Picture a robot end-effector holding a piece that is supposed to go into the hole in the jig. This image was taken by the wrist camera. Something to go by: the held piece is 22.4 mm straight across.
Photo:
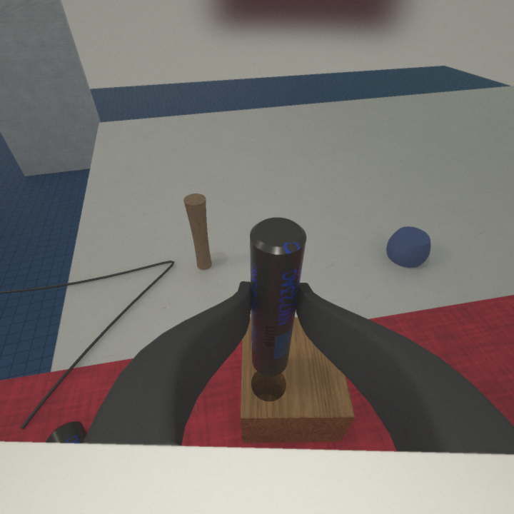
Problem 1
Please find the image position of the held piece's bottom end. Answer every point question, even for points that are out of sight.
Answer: (269, 360)
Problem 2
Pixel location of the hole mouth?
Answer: (268, 383)
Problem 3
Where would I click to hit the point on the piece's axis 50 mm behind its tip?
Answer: (272, 312)
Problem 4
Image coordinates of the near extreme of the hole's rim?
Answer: (267, 401)
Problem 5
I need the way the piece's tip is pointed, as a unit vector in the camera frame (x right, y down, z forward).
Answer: [-0.01, 0.72, 0.69]
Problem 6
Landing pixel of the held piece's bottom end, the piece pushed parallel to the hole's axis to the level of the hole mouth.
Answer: (268, 373)
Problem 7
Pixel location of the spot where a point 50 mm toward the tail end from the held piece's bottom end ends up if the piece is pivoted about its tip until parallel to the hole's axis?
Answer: (273, 311)
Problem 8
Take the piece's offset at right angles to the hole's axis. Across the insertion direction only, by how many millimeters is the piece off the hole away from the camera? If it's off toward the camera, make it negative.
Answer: +6.9 mm
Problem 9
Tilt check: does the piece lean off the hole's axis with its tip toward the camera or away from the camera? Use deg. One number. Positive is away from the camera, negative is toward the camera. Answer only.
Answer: 0.9
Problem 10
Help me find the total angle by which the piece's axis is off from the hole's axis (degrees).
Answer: 0.9 degrees
